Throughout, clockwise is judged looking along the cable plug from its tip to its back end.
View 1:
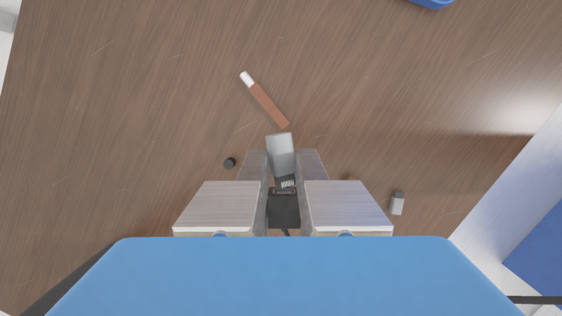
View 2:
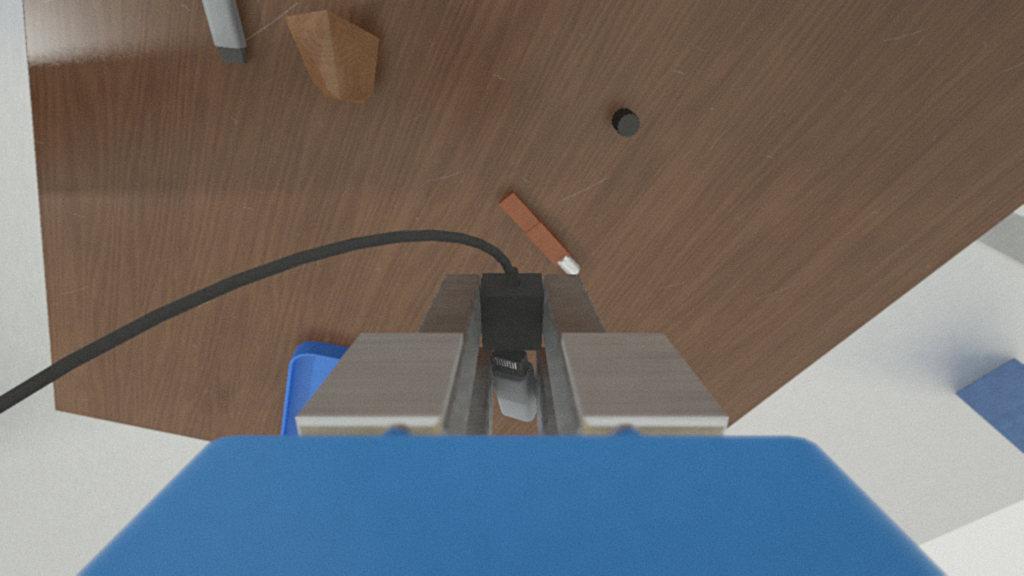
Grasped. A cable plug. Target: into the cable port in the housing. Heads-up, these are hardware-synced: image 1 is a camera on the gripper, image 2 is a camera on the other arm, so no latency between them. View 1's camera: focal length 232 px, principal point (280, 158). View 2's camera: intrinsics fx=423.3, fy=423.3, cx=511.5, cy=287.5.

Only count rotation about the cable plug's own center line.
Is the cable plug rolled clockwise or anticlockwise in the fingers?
Clockwise

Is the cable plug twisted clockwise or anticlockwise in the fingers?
Clockwise
